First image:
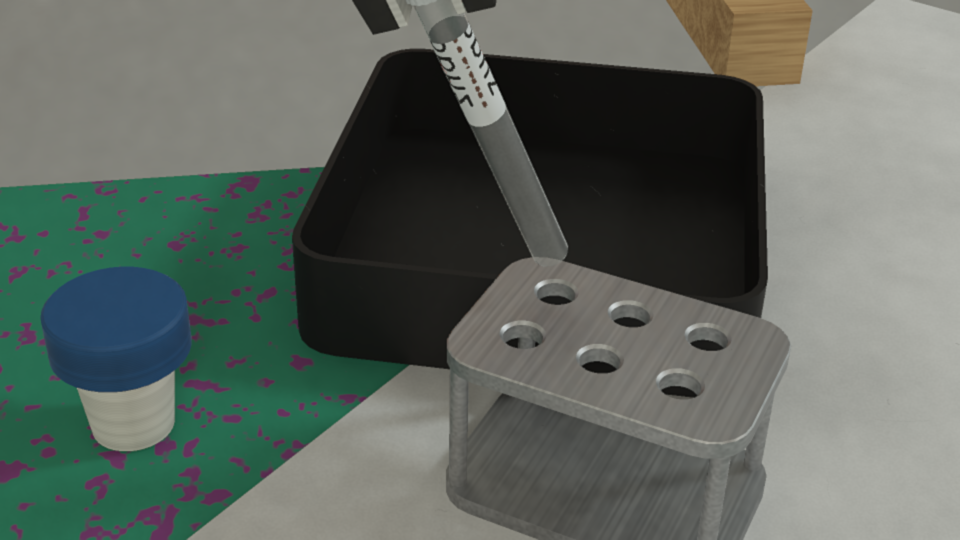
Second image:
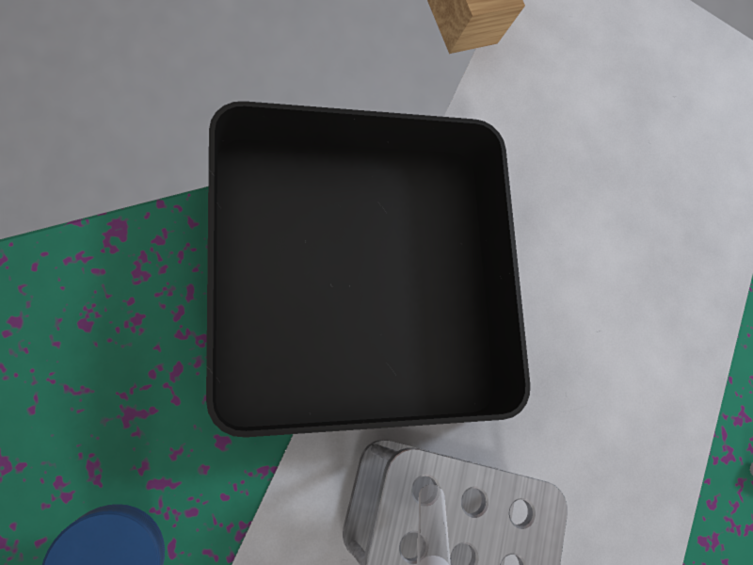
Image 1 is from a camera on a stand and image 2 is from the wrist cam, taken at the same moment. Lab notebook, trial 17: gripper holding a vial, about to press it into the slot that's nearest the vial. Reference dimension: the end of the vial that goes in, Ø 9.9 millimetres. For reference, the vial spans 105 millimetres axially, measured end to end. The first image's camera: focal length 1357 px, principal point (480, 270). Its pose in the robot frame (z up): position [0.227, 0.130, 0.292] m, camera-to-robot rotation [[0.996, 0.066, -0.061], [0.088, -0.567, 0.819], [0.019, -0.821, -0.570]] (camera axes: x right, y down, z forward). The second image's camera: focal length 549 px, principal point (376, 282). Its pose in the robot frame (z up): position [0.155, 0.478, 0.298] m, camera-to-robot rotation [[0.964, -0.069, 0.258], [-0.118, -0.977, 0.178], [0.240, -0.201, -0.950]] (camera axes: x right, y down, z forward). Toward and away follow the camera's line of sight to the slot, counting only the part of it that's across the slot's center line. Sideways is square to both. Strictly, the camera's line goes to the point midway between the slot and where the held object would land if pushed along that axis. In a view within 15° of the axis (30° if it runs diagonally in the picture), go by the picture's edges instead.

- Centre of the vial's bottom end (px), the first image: (551, 254)
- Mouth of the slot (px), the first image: (556, 291)
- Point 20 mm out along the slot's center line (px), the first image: (560, 230)
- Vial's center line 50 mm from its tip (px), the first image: (488, 117)
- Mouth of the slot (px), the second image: (425, 490)
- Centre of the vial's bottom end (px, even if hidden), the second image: (431, 495)
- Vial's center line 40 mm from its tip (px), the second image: (433, 551)
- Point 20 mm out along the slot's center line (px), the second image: (443, 498)
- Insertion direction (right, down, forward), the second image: [-0.24, 0.20, 0.95]
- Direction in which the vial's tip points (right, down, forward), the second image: [0.09, -0.04, 1.00]
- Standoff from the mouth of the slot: 12.2 mm
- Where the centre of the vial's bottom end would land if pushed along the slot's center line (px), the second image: (421, 490)
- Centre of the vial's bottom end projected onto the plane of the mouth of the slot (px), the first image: (549, 291)
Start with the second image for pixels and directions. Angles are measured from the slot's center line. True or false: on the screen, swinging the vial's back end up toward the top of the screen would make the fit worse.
False
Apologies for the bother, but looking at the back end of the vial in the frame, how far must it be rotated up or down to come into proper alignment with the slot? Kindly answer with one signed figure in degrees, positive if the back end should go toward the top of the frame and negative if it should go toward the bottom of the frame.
+21°
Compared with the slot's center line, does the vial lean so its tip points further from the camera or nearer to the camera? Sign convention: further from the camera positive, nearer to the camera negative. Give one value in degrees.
11
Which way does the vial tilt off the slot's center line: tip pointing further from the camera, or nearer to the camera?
Further
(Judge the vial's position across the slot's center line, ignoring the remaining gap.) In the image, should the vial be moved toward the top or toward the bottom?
Top
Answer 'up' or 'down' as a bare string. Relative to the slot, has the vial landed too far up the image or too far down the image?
down
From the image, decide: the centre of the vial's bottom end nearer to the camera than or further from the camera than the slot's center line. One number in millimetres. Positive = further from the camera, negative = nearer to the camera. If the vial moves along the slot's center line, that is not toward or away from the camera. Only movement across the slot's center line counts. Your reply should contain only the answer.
-1.6
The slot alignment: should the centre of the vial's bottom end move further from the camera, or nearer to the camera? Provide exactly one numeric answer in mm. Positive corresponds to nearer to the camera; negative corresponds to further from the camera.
-1.6
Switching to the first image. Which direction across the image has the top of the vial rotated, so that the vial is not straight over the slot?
Left
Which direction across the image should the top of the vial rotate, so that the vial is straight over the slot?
Right
